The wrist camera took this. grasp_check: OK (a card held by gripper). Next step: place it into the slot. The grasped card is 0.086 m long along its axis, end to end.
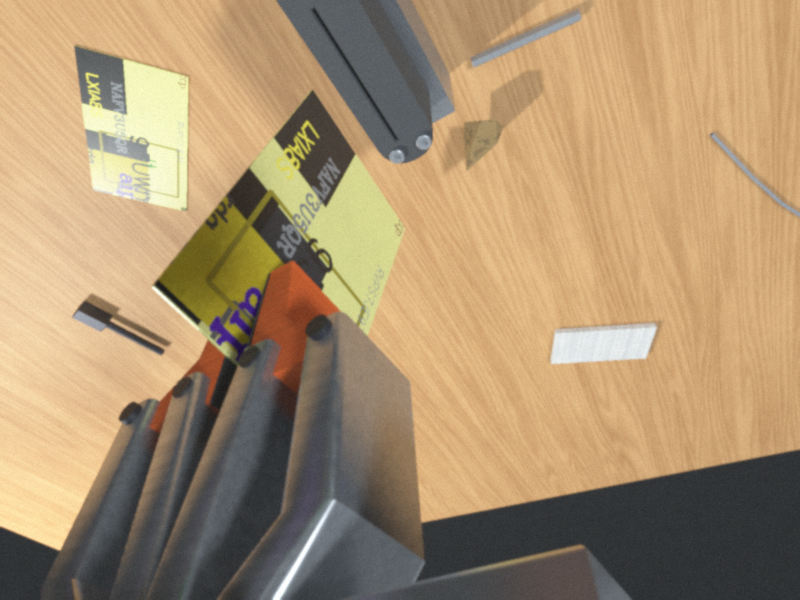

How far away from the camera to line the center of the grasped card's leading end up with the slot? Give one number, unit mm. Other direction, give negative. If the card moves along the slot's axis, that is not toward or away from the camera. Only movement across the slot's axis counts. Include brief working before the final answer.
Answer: Tip at (361, 164), slot at (358, 80)
Gap along the axis ≈ 41.3 mm
Pushed straight in, it lands at (368, 108)
Its miss has a component of 26.0 px away from the camera
Scale that way ≈ 2.65 px/mm
Offset = 26.0 / 2.65 = 9.8 mm
Answer: -9.8

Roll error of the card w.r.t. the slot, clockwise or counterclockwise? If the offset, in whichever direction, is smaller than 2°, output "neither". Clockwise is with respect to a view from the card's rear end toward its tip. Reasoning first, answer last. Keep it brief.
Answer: Across its tip, its midline runs from (314, 93) to (402, 225)
Matched to the slot, that would run from (315, 93) to (401, 225)
So it's rolled about 1° counterclockwise
Answer: neither

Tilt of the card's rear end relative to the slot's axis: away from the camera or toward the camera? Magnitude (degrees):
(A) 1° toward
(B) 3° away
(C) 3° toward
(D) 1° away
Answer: B

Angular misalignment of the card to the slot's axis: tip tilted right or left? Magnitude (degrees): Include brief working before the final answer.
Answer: Tip at (361, 164)
50 mm back along its center line: (309, 265)
If it were straight, that would be at (350, 267)
The difference has a component of 41.2 px left
At about 4.0 px/mm, that's 41.2 / 4.0 = 10.3 mm
Its rear end leans asin(10.3 / 50) = 12° that way, so its tip points right
Answer: Right, 12°

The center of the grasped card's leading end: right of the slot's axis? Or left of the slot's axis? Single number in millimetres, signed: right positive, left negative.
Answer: 4.9

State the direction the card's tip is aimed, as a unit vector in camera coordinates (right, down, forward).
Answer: [0.22, -0.68, 0.70]

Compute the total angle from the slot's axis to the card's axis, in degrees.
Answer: 12°
